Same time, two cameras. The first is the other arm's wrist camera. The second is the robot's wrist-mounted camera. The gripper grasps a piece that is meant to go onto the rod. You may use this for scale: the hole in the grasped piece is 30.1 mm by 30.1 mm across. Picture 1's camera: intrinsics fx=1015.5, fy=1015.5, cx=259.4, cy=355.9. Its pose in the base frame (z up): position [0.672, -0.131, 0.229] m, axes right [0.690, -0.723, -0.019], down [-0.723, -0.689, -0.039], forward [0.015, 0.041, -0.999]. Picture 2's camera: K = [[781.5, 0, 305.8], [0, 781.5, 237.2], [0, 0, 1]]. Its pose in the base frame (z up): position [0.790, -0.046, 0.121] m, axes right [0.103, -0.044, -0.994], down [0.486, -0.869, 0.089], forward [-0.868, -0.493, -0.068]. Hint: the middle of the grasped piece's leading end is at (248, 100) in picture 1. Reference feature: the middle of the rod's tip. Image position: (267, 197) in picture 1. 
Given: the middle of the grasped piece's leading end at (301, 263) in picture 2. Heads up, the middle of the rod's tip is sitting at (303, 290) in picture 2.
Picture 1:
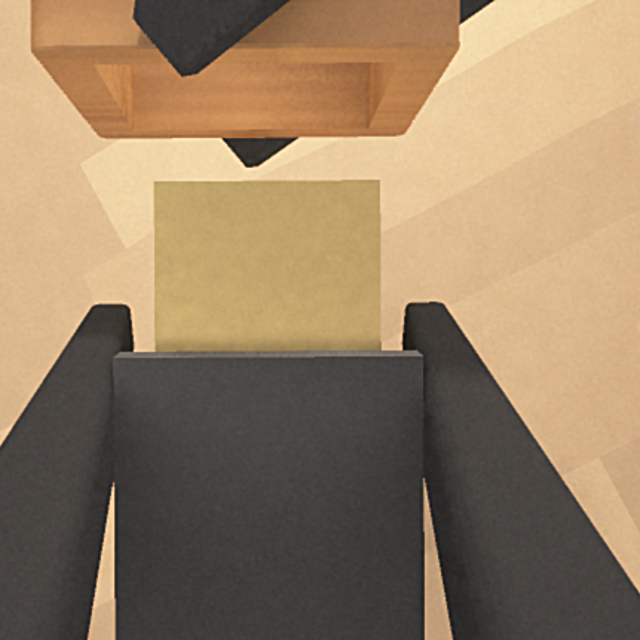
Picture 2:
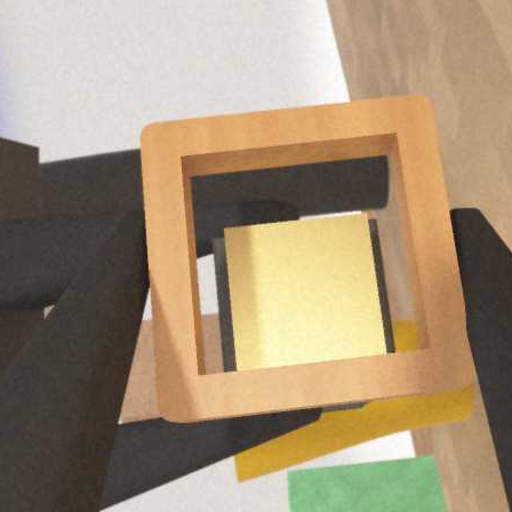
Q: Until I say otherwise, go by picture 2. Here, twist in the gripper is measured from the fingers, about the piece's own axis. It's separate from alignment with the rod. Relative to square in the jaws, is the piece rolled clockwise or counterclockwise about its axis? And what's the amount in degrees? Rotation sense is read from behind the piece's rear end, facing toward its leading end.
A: 6.2° counterclockwise
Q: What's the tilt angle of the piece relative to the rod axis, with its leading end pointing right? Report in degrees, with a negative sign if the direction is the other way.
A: 0.2
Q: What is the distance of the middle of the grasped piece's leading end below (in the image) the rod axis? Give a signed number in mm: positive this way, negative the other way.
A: -2
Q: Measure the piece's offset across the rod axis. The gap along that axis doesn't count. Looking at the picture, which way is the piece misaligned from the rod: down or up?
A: Up
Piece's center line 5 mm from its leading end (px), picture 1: (248, 56)
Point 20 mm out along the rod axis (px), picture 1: (265, 21)
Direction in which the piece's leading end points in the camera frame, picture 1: [0.01, 1.00, 0.01]
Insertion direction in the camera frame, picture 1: [0.01, 1.00, 0.00]
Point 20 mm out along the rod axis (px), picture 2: (303, 263)
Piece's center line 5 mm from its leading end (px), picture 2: (301, 255)
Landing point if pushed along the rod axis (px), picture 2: (302, 278)
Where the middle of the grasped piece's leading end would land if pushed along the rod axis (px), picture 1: (249, 197)
